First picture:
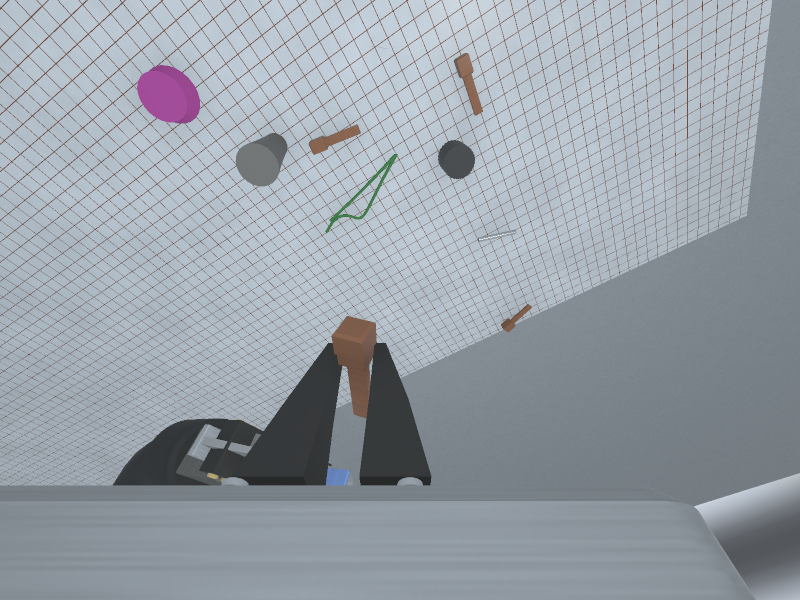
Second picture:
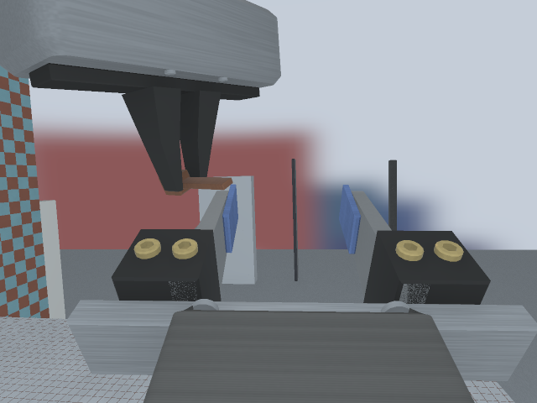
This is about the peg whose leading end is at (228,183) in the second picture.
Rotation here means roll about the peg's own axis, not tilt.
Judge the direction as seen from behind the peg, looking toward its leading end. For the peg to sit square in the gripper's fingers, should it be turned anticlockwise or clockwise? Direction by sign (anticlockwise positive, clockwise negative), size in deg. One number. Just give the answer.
20
